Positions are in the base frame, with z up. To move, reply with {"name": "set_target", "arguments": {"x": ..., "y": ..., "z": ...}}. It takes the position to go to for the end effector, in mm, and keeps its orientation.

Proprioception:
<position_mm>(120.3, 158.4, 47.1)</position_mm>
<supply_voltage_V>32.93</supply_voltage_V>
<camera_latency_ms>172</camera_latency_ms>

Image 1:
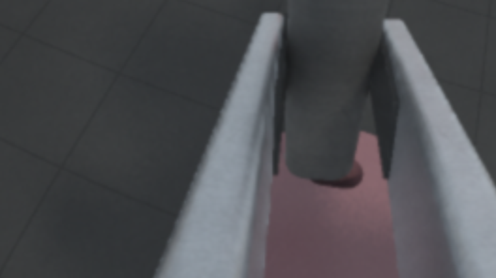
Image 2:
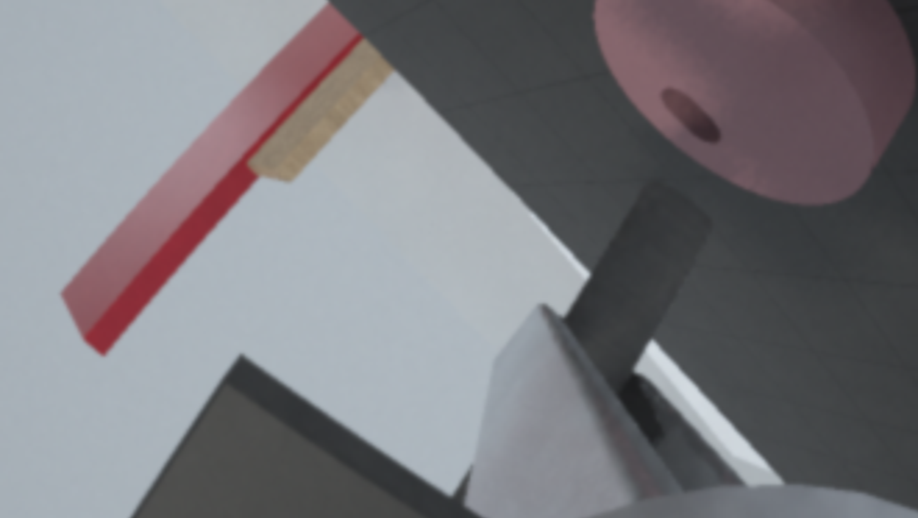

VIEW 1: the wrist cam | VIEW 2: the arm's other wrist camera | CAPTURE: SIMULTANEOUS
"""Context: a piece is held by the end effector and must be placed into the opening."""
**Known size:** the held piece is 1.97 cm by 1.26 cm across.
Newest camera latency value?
172 ms
